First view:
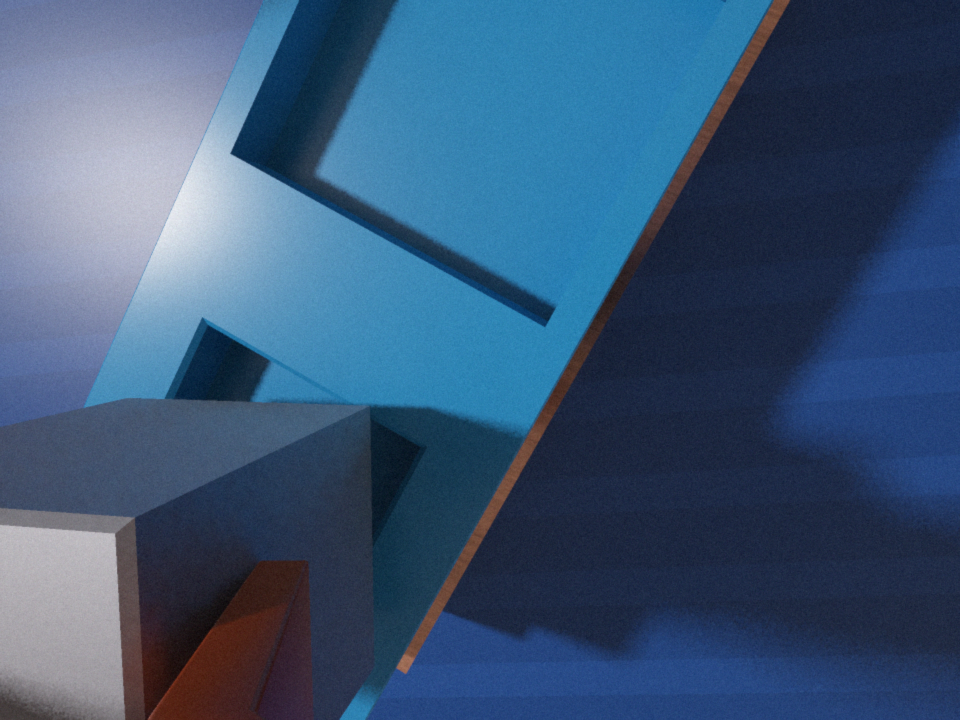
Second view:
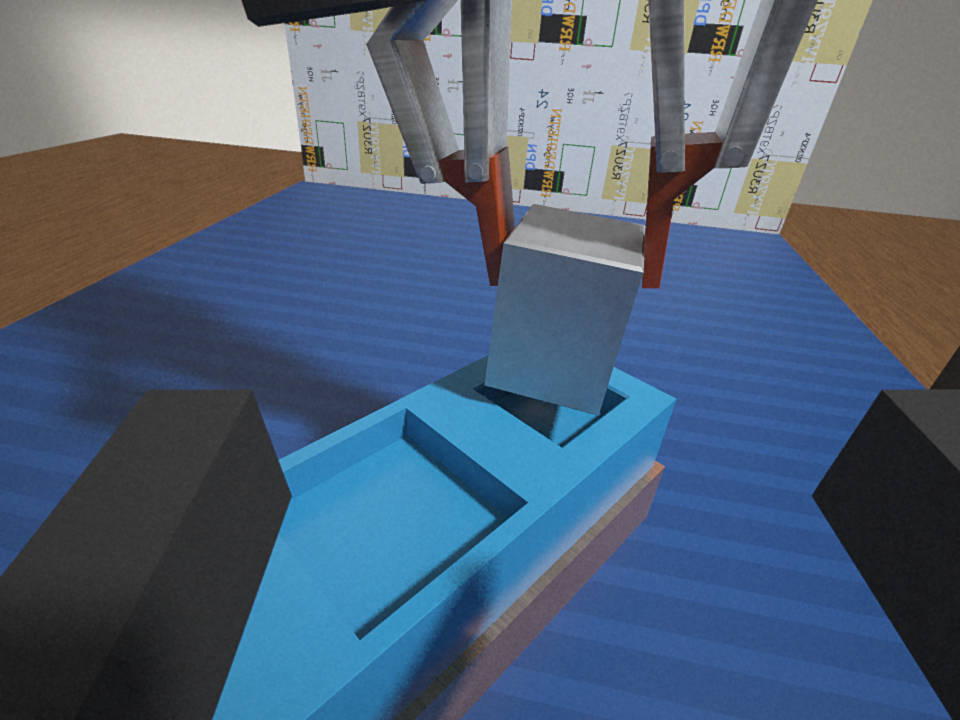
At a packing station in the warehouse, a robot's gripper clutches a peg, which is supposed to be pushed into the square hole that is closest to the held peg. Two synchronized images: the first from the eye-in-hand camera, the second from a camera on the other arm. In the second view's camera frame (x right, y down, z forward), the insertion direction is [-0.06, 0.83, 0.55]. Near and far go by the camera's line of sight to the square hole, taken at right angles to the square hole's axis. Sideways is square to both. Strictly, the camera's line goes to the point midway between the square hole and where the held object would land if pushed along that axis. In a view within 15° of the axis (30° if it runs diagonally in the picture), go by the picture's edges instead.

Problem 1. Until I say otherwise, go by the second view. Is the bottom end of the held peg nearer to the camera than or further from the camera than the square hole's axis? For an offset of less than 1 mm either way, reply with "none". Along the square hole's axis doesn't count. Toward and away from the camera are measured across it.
Further

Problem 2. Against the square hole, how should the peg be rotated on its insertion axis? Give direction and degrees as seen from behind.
Clockwise 29°

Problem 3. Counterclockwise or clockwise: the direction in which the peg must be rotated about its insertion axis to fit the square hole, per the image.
clockwise

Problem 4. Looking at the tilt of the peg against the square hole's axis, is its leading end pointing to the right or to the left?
Left

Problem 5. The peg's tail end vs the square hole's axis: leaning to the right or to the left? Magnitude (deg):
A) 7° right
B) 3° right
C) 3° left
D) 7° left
B

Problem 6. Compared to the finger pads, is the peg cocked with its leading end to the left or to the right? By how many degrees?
Left, 13°

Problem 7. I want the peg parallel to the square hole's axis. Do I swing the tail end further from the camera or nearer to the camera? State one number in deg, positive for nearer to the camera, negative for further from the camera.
-1

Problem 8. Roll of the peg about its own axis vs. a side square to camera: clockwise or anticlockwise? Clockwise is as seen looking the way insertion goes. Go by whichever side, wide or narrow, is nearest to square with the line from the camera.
Clockwise
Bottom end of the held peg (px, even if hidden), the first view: (252, 527)
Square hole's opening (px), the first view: (257, 491)
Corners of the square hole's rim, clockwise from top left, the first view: (204, 325), (419, 448), (309, 652), (109, 530)
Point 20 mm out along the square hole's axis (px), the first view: (193, 532)
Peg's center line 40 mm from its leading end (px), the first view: (58, 653)
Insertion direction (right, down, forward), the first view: [0.15, -0.11, 0.98]
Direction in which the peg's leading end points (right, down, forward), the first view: [0.20, -0.10, 0.97]
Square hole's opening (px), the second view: (551, 392)
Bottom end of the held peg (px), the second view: (549, 370)
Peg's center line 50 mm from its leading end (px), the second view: (578, 245)
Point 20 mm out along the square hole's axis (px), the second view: (559, 348)
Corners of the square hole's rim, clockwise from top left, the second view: (475, 389), (543, 351), (626, 396), (561, 445)
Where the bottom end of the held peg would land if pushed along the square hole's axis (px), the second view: (547, 385)
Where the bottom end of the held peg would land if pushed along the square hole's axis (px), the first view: (271, 513)
